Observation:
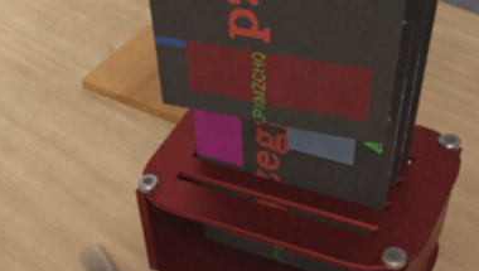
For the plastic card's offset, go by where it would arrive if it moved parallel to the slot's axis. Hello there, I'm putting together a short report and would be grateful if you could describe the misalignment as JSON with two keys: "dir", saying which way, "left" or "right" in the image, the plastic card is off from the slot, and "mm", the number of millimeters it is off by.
{"dir": "left", "mm": 0.9}

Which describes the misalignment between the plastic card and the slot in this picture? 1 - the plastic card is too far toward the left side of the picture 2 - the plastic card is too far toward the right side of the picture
1

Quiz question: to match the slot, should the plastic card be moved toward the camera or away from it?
Away from it

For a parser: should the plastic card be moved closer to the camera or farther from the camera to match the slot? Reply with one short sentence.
It should be moved farther from the camera.

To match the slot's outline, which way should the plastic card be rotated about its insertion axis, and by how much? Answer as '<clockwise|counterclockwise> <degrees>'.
clockwise 5
